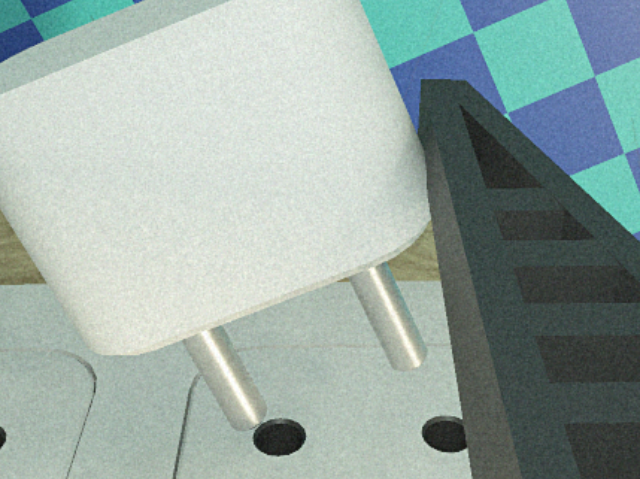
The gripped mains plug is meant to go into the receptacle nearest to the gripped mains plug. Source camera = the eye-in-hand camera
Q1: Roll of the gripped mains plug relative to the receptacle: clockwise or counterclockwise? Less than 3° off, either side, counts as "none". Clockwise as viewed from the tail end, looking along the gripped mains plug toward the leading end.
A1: none
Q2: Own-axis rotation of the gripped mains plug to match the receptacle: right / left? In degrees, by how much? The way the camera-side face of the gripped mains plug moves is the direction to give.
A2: 0°
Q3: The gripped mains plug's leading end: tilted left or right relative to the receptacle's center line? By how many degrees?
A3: right, 24°
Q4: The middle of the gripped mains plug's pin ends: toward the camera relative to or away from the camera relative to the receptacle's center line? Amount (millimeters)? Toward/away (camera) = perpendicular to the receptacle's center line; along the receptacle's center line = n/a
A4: toward, 0.4 mm
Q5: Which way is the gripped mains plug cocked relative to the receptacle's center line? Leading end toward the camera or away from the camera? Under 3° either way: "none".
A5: none
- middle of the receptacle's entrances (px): (364, 435)
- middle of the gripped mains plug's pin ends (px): (330, 389)
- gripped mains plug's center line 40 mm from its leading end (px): (167, 79)
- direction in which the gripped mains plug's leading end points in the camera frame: [0.37, 0.86, 0.34]
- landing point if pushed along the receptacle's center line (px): (329, 437)
